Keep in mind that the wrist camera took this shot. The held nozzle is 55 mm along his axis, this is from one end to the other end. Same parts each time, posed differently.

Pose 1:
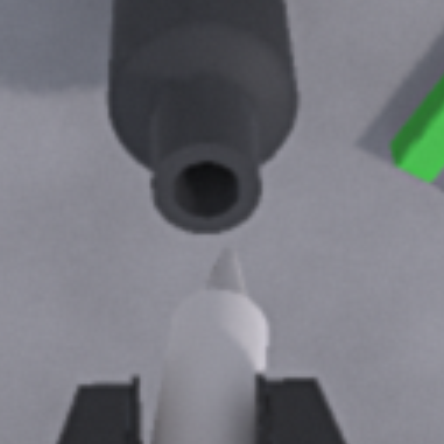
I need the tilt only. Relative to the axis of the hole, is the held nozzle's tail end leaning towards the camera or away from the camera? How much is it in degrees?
towards, 3 degrees
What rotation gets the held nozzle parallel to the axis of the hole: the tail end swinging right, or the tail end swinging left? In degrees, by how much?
right, 6 degrees
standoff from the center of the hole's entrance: 11.7 mm

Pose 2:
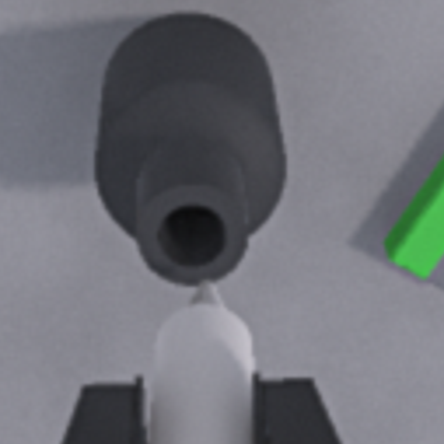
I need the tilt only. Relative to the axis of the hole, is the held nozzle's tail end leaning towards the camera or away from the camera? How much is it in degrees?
towards, 1 degree
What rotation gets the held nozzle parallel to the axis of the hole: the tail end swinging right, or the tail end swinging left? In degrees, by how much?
right, 2 degrees
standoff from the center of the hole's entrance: 5.6 mm

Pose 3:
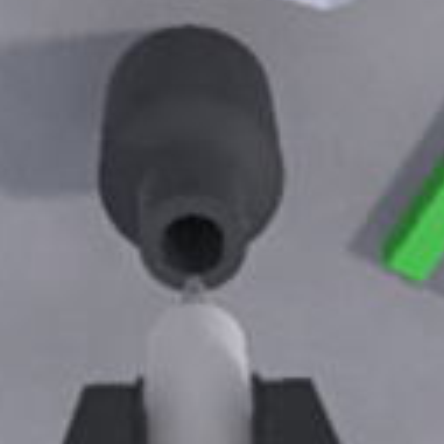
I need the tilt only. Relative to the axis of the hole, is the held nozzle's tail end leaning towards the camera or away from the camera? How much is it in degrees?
0 degrees
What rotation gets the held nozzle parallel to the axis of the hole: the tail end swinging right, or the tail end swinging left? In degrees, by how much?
0 degrees
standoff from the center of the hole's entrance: 11.6 mm

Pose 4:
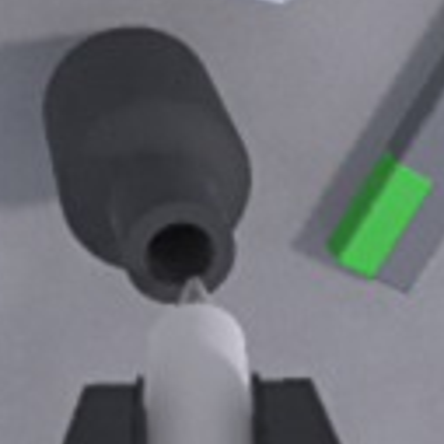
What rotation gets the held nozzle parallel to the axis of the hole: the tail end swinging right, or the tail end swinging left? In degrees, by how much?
right, 8 degrees
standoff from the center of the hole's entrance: 2.8 mm

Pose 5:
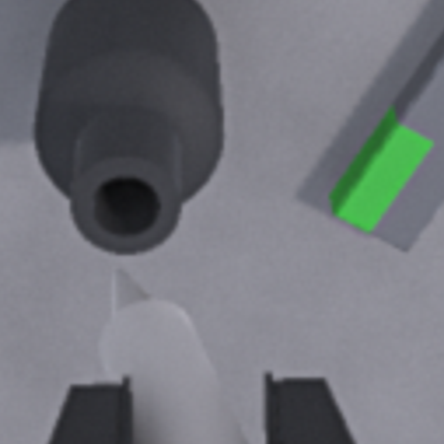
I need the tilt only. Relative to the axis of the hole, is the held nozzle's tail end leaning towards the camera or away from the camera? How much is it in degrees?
towards, 1 degree
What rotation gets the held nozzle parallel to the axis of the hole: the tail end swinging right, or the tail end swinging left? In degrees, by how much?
left, 13 degrees
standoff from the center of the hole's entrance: 10.1 mm

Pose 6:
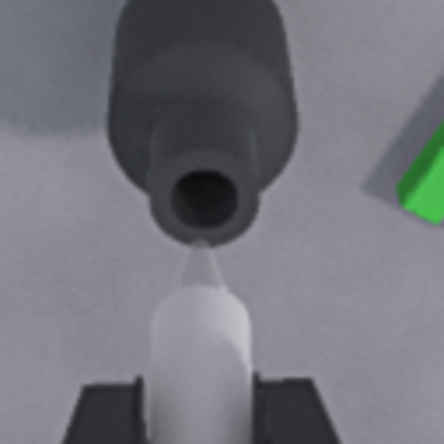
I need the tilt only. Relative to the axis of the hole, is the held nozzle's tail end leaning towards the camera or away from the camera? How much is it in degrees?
away, 6 degrees
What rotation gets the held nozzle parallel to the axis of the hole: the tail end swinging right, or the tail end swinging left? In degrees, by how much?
right, 1 degree
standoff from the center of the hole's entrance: 9.0 mm

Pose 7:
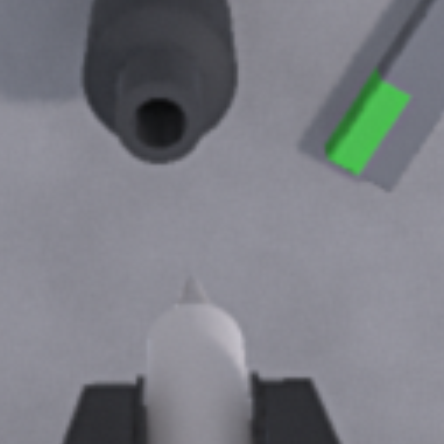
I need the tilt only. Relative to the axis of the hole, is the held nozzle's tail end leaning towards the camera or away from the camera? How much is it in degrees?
0 degrees
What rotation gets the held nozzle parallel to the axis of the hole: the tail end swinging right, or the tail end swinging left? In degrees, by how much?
0 degrees
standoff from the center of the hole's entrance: 65.0 mm

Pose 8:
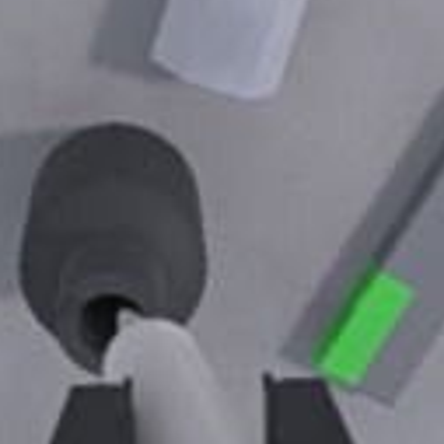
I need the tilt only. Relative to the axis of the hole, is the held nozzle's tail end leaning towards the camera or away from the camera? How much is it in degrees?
towards, 1 degree
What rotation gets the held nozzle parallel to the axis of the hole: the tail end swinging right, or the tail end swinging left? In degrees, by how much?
left, 11 degrees
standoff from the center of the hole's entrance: 6.6 mm
